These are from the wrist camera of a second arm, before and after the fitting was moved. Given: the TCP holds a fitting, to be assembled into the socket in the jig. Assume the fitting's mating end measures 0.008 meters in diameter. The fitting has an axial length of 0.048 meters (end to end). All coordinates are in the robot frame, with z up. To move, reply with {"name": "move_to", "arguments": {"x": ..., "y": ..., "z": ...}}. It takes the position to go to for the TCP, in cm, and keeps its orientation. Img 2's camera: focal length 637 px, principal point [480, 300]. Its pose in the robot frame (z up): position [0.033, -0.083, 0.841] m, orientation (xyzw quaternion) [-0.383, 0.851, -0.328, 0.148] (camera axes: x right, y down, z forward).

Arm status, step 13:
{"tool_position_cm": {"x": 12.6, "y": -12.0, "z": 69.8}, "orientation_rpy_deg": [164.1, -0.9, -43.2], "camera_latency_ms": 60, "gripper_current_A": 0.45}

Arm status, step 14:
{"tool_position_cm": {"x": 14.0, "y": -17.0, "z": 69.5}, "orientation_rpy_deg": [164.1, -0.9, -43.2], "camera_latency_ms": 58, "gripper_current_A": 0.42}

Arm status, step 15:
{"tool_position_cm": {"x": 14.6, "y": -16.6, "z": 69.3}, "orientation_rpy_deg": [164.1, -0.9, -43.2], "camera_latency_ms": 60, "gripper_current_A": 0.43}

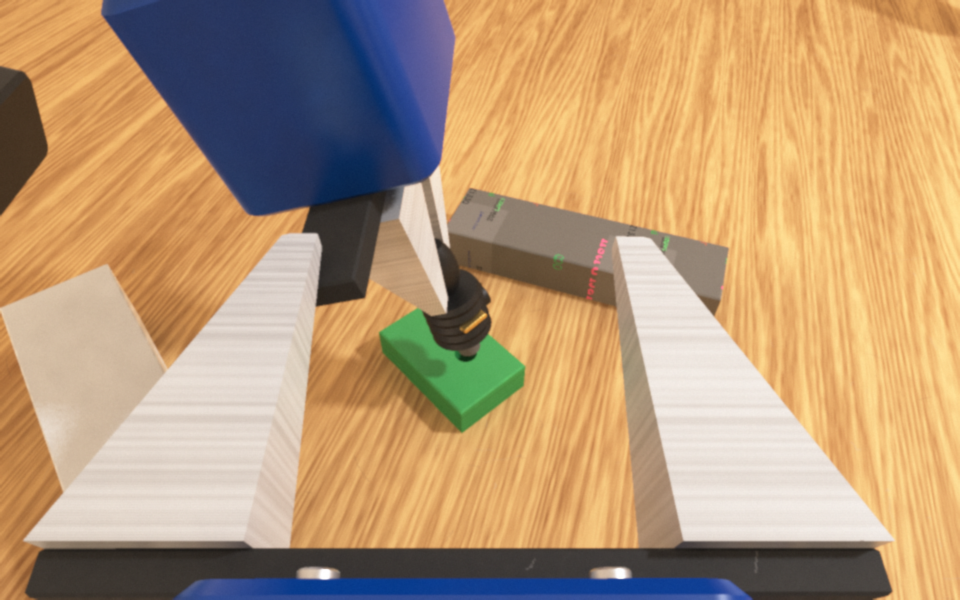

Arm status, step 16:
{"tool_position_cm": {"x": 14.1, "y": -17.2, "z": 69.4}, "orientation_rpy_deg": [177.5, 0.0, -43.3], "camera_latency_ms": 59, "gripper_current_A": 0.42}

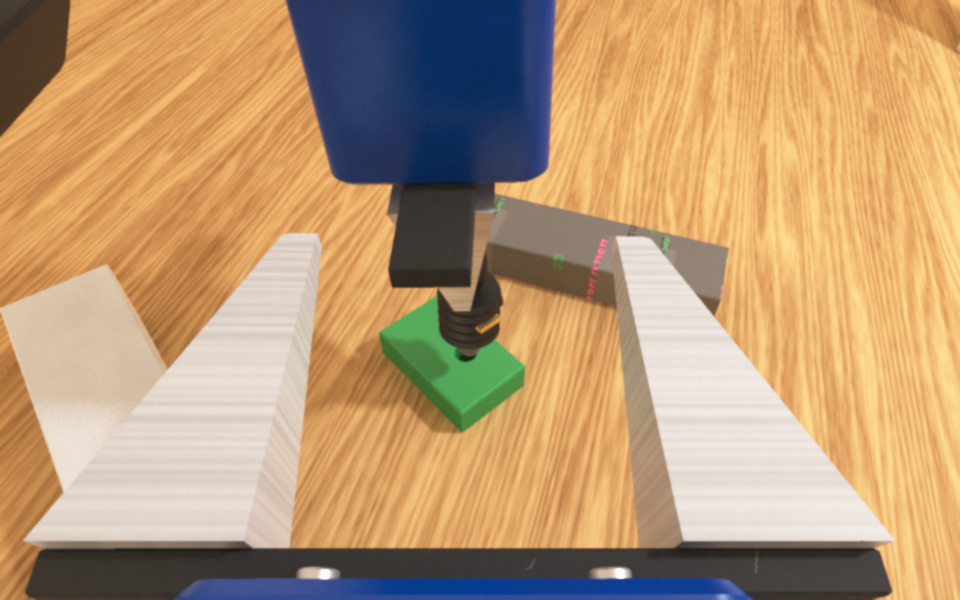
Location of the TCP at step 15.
{"x": 14.6, "y": -16.6, "z": 69.3}
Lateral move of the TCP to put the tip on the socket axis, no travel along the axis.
{"name": "move_to", "arguments": {"x": 14.9, "y": -17.6, "z": 69.4}}
